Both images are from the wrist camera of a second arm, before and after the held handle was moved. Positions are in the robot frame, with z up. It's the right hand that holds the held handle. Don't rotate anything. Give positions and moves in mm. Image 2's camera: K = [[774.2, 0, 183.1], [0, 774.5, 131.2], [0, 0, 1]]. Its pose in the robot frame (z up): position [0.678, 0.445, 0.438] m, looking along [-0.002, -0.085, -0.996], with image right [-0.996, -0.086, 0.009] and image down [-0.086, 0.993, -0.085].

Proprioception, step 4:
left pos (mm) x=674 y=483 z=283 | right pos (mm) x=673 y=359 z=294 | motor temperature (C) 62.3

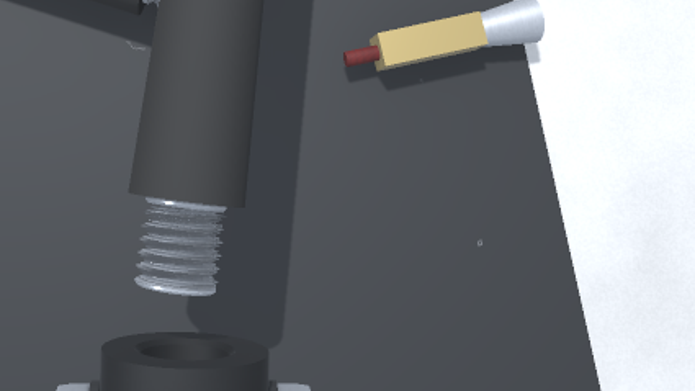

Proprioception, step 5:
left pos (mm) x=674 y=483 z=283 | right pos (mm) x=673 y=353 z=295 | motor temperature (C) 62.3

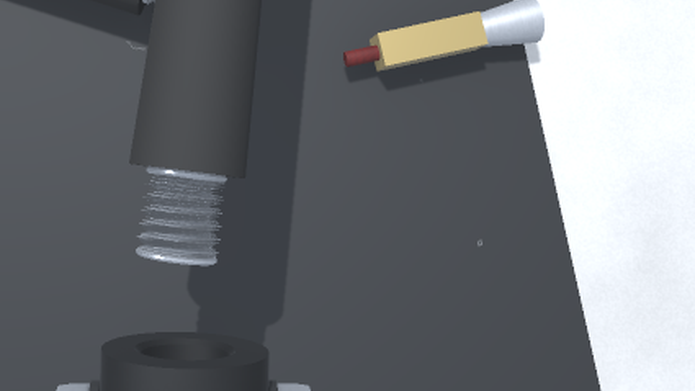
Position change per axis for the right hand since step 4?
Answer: x=0 y=-6 z=1

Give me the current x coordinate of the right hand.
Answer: 673 mm

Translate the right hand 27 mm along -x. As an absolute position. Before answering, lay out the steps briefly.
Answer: Now at x=673 y=353 z=295
Move by x=-27 y=0 z=0
x: 673 - 27 = 646
y: 353 + 0 = 353
z: 295 + 0 = 295
So: x=646 y=353 z=295
